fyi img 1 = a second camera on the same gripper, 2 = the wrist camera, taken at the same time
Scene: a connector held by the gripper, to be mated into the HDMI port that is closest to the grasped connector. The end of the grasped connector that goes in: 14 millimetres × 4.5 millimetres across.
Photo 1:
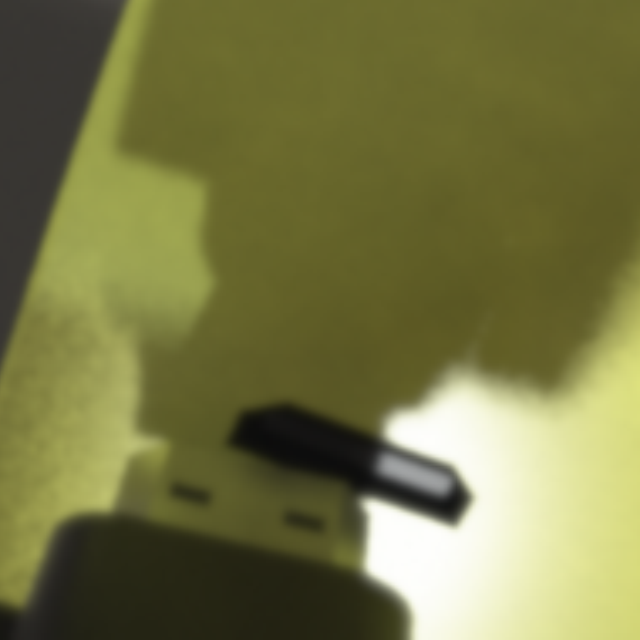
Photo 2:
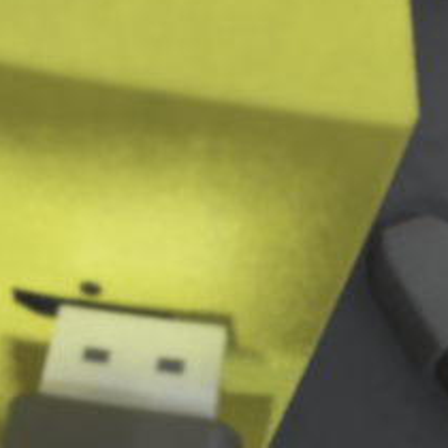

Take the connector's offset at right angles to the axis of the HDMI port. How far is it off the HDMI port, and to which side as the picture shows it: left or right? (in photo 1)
5.4 mm to the left

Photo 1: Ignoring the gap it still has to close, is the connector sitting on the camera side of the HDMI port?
No

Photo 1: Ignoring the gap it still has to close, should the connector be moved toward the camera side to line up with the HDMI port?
Yes

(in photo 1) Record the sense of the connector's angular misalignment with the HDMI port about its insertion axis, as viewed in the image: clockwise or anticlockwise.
anticlockwise

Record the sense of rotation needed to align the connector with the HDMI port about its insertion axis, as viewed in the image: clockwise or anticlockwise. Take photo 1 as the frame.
clockwise

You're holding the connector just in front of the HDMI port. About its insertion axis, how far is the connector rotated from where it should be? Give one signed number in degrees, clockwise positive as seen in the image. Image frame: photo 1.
-8°

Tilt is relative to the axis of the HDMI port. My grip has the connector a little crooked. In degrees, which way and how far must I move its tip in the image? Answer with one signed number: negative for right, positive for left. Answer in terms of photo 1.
-2°
